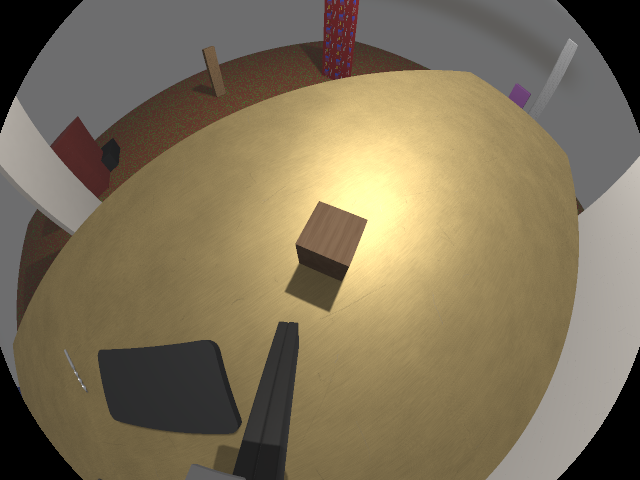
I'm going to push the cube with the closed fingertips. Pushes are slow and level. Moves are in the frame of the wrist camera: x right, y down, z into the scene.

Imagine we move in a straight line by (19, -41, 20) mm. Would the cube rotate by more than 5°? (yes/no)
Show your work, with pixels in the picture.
The push goes from (289, 333) to (320, 264).
In the picture, it goes mostly up.
The center of mass is at (331, 243). Projected to the push's height, it's at (330, 248).
The push's line passes through the center of mass.
Pushing up, through the center of mass, slides it with almost no turn.
Answer: no

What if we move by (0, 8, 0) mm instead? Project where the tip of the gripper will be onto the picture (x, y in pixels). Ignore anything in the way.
(289, 344)

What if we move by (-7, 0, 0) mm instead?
(278, 333)

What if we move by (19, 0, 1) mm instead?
(320, 333)
